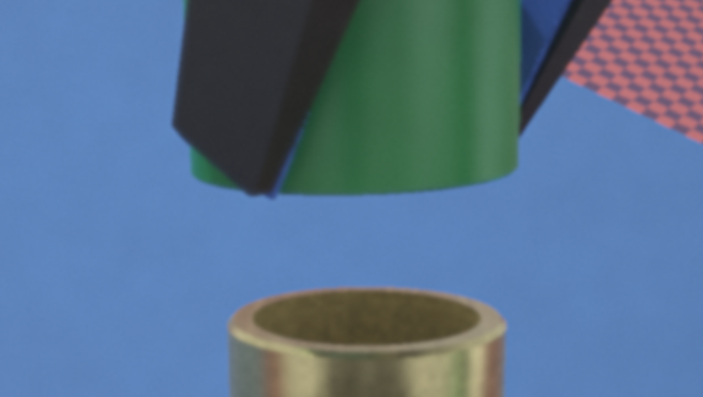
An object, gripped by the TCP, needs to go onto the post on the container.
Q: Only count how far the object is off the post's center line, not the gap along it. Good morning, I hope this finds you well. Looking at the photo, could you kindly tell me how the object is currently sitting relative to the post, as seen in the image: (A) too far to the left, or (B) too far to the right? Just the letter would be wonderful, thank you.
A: A
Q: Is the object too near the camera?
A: Yes
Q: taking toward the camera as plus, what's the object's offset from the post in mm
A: +2.9 mm
